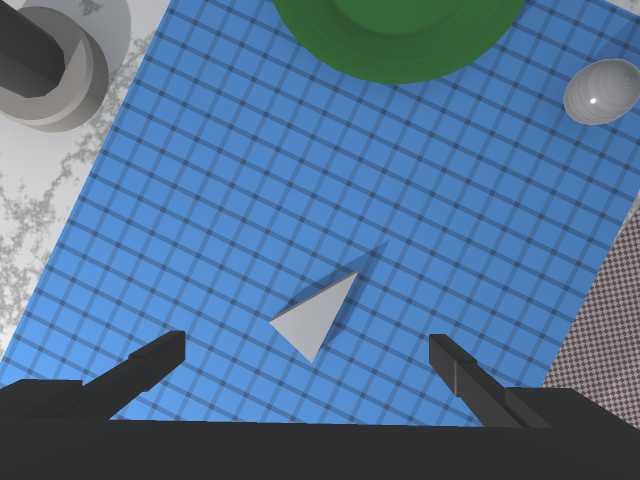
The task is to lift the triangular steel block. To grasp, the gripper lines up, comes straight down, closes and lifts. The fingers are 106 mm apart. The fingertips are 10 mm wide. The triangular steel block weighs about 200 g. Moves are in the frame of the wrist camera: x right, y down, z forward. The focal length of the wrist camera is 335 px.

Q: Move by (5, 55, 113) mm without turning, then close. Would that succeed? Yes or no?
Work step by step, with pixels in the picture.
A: Open fingertips: (250, 370) and (387, 372)
Their height above the table: 6 mm
Way in: clear.
Between the pads: nothing. They close 4 mm to the side of it.
Answer: No

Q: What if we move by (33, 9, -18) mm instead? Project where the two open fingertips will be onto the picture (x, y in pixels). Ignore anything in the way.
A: (253, 382) and (533, 387)

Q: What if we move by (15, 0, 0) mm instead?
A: (219, 345) and (462, 348)

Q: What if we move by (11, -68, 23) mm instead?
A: (225, 198) and (436, 198)

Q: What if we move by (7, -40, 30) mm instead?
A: (222, 251) and (424, 253)

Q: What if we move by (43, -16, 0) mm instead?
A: (283, 308) and (527, 311)

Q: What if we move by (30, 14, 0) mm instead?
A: (254, 377) and (498, 381)

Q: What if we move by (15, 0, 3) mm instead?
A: (221, 344) and (460, 347)

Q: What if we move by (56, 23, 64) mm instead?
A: (314, 350) and (484, 352)
